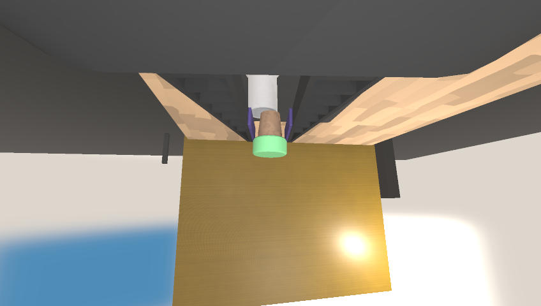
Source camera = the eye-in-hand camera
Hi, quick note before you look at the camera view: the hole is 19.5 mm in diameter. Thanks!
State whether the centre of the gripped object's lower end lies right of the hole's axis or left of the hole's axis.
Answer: right
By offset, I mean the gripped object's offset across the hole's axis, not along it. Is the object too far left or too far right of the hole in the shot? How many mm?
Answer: Right, 6 mm
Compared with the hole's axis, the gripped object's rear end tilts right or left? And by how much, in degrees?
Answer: 2° left
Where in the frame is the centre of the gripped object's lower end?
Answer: (270, 114)
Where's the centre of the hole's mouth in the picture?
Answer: (262, 113)
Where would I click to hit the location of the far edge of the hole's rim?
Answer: (263, 117)
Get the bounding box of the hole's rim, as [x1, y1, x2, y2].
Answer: [251, 108, 274, 117]
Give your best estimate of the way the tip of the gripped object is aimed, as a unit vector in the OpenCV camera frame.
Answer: [0.01, -0.98, 0.20]
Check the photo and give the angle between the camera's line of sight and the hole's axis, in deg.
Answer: 68
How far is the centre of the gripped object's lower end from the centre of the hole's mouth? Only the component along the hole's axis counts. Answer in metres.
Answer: 0.001 m
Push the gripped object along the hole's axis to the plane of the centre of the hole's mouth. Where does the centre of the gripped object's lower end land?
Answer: (270, 112)
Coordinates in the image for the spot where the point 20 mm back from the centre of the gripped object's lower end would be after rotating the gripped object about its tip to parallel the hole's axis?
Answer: (270, 137)
